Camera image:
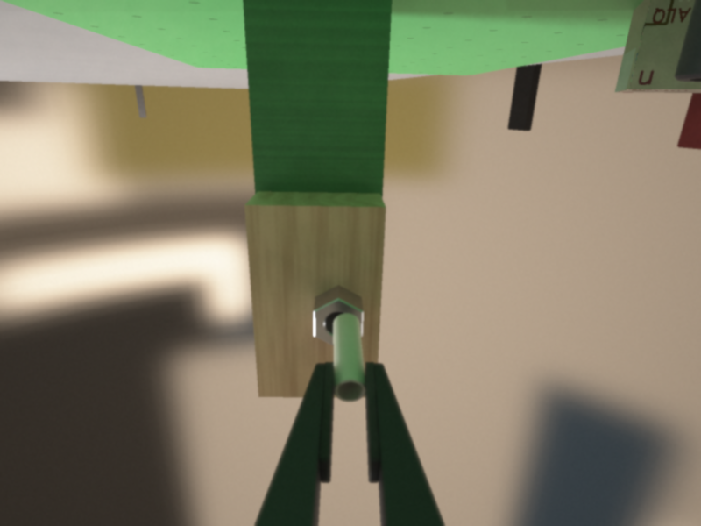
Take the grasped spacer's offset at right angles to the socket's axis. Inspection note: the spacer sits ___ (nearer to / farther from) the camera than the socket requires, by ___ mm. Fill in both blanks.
Nearer to, 3.4 mm
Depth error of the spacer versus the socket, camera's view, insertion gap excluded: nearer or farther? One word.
nearer
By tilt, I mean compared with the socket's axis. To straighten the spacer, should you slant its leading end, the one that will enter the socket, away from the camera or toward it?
away
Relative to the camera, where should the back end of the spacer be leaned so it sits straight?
Toward the camera
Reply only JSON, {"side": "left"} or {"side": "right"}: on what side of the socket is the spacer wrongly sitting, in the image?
{"side": "right"}
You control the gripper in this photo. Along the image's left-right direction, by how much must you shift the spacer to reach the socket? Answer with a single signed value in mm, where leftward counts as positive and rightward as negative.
+2.5 mm
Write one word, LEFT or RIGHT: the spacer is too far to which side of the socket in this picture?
RIGHT
